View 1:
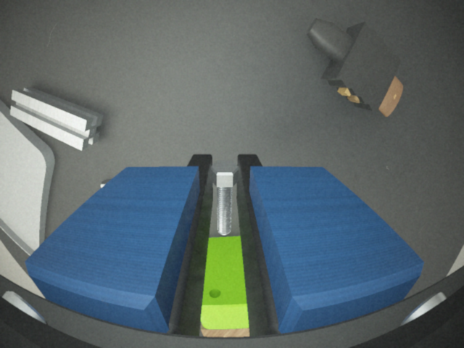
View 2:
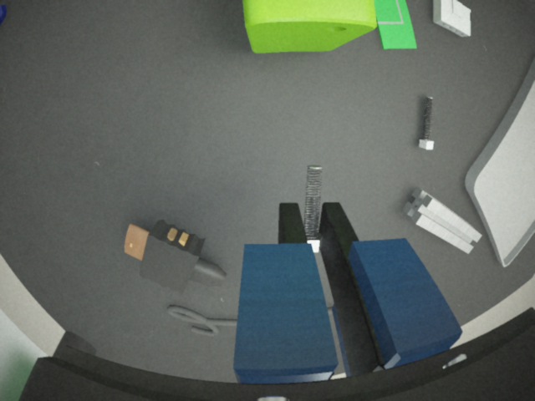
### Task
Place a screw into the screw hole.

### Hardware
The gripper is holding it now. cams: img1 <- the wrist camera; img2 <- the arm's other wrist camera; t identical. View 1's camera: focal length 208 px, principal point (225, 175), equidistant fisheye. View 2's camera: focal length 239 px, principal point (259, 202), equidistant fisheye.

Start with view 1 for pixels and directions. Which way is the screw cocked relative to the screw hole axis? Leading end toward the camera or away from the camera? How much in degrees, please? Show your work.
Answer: If it were straight, the screw would be seen about 51° from end-on
It's seen about 41° from end-on
Its back end leans 51 - 41 = 10° toward the camera, so its leading end points away from the camera
=> Away, 10 degrees
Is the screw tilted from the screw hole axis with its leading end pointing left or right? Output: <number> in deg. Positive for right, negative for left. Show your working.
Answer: Leading end at (224, 230)
30 mm back along its center line: (224, 173)
If it were straight, that would be at (218, 167)
The difference has a component of 4.8 px right
At about 2.72 px/mm, that's 4.8 / 2.72 = 1.8 mm
Its back end leans asin(1.8 / 30) = 3° that way, so its leading end points left
=> -3
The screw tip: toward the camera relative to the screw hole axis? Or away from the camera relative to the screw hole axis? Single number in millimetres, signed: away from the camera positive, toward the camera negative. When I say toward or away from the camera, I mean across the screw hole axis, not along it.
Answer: 0.2
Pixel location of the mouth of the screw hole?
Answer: (215, 293)
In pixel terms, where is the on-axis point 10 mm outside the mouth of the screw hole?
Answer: (213, 283)
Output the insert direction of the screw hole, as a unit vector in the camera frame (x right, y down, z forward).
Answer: [0.07, 0.91, 0.41]
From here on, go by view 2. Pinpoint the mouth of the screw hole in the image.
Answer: (335, 29)
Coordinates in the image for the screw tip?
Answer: (314, 166)
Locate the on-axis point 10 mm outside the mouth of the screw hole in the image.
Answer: (338, 57)
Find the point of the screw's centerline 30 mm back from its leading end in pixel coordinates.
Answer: (309, 241)
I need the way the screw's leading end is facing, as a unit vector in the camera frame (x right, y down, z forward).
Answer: [0.00, -0.95, -0.30]
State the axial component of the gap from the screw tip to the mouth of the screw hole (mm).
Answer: 48.7 mm
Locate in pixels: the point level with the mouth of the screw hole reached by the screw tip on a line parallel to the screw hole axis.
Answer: (307, 29)
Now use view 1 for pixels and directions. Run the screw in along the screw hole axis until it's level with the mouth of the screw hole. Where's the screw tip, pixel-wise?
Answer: (230, 290)
